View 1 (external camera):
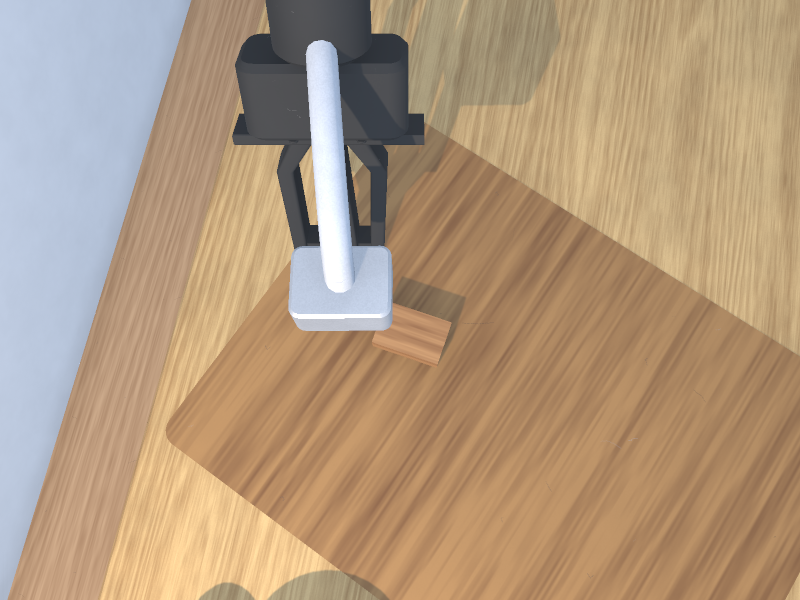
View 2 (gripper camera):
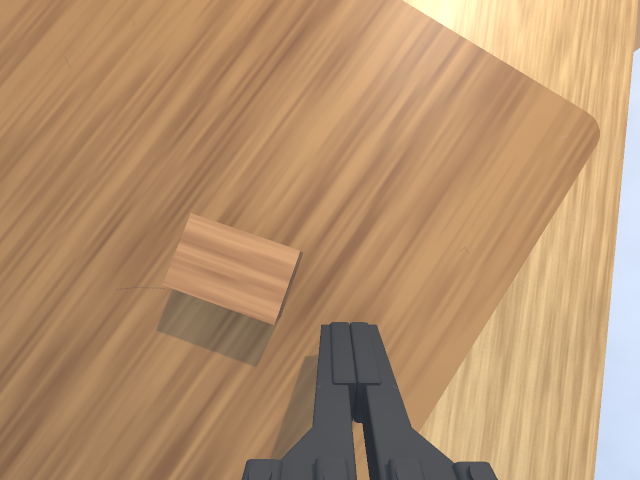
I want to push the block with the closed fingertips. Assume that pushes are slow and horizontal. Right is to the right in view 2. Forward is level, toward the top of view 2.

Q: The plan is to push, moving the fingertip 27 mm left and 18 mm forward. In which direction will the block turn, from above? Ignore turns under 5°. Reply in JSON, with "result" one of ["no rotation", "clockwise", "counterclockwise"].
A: {"result": "no rotation"}
